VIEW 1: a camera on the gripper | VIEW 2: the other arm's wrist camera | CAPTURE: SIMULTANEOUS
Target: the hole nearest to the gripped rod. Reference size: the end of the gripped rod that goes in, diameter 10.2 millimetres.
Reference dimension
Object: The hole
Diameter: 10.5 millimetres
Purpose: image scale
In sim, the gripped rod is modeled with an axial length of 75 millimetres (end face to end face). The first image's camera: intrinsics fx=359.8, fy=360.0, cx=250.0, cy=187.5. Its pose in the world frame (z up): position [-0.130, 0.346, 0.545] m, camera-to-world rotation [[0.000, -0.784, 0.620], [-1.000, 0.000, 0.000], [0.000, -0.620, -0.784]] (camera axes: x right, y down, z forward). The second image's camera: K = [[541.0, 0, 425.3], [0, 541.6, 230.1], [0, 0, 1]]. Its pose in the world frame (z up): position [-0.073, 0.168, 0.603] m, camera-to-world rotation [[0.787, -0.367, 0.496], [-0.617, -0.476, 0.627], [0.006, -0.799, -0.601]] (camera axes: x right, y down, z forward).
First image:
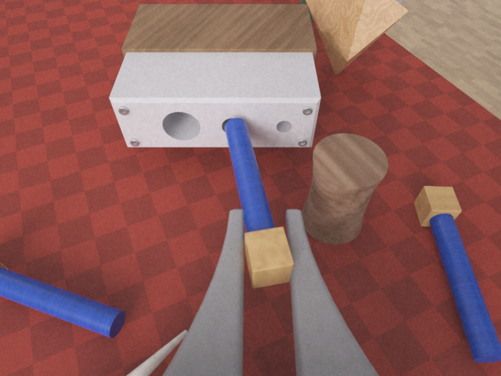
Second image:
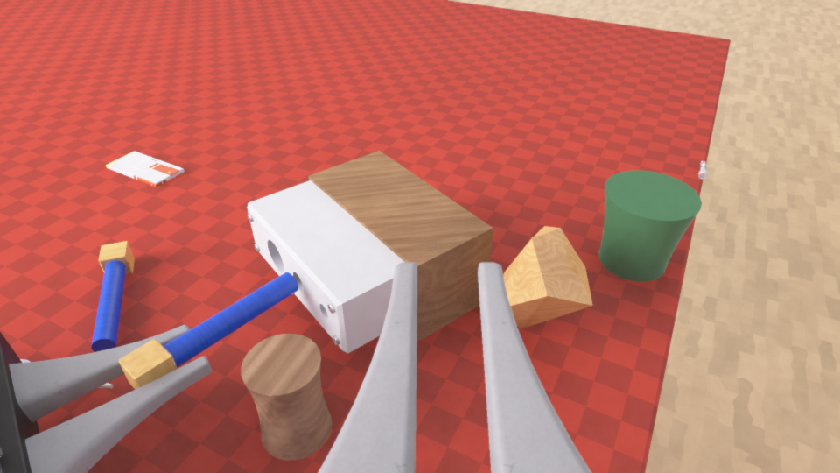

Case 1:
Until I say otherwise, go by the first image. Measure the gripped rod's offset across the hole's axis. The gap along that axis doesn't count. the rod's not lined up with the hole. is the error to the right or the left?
to the right
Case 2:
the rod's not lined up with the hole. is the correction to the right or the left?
to the left
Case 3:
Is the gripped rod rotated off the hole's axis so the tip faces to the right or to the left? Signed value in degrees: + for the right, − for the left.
-11
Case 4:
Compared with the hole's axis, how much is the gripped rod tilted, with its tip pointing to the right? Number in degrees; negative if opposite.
-11
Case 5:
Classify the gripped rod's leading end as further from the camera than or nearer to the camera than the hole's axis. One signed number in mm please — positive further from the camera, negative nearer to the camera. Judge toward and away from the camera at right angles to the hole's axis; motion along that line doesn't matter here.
-4
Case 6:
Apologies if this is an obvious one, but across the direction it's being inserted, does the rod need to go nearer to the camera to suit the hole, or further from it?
further
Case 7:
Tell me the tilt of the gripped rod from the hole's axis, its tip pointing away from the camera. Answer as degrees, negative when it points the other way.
1
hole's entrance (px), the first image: [232, 126]
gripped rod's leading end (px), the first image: [235, 126]
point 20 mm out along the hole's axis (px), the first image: [231, 157]
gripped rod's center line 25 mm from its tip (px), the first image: [245, 166]
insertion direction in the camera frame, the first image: [0.00, -0.78, 0.62]
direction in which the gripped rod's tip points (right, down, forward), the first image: [-0.19, -0.77, 0.61]
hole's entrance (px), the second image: [298, 282]
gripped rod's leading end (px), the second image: [291, 281]
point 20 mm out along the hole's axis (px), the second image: [258, 300]
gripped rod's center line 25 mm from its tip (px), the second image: [245, 310]
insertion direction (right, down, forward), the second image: [0.79, -0.37, 0.50]
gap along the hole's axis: 4 mm
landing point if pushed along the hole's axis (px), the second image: [298, 278]
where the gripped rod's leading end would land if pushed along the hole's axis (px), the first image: [235, 121]
